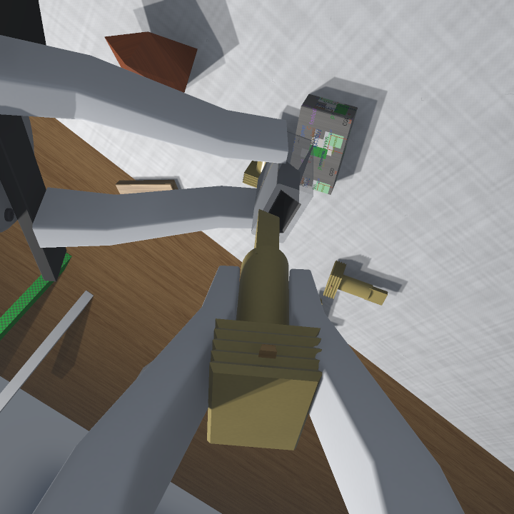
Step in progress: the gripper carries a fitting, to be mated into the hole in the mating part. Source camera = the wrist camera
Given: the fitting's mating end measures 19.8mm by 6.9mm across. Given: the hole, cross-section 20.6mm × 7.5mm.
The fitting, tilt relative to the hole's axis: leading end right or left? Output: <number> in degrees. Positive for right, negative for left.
-2

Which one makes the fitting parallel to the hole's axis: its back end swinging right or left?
Left

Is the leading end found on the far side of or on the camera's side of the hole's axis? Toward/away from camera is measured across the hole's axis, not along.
Camera's side

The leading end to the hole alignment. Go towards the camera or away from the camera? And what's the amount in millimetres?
Away, 3.3 mm

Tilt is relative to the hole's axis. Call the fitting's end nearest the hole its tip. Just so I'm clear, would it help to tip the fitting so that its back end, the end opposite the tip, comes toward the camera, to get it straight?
No

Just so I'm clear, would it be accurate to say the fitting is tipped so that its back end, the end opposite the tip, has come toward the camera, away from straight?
Yes

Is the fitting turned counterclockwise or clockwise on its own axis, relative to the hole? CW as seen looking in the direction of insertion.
Counterclockwise

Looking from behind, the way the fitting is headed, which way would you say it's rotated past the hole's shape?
Counterclockwise.

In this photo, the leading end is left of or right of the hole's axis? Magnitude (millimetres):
Left, 4.3 mm

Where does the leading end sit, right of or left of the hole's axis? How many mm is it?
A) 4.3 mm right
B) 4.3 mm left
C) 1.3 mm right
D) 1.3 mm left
B

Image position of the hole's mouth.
(280, 215)

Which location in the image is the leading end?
(266, 232)

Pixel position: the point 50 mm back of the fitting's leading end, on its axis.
(260, 362)

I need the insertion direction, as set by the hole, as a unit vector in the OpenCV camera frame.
[0.09, -0.76, 0.64]

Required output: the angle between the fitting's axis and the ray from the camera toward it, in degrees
41 deg

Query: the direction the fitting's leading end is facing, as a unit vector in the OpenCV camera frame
[0.04, -0.70, 0.71]

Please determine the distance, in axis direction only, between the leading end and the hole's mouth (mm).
11.6 mm

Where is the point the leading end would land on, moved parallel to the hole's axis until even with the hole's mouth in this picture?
(268, 207)

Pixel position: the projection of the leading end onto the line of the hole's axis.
(278, 239)
